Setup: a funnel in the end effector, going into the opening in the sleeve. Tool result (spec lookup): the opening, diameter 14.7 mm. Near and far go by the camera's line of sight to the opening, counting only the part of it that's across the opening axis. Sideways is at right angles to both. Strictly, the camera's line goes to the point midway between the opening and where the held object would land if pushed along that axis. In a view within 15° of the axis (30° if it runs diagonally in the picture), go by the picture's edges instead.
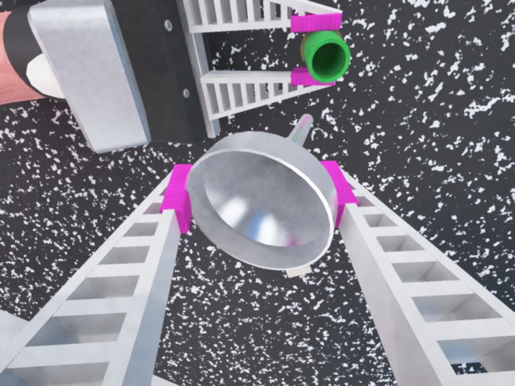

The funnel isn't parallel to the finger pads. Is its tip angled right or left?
Right
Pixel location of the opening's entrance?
(328, 61)
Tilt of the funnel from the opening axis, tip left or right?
Right
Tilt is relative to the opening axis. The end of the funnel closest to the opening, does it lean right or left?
It leans right.
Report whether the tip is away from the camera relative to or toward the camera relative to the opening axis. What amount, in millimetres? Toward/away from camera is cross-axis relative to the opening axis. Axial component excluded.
Away, 22.2 mm
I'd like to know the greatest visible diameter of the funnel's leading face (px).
12 px
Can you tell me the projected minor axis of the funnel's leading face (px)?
12 px
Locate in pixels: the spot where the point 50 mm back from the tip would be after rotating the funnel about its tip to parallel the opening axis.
(316, 177)
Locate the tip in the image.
(307, 120)
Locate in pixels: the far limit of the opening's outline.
(332, 77)
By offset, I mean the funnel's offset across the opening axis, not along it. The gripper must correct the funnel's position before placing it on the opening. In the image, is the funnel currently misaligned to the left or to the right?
To the left
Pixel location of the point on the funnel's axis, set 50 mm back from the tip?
(278, 171)
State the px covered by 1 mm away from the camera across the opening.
2.3
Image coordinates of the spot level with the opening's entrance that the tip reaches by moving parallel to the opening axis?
(306, 119)
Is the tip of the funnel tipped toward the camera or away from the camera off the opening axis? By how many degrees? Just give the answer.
Away, 7°
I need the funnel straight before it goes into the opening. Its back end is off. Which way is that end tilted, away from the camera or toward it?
Toward the camera.
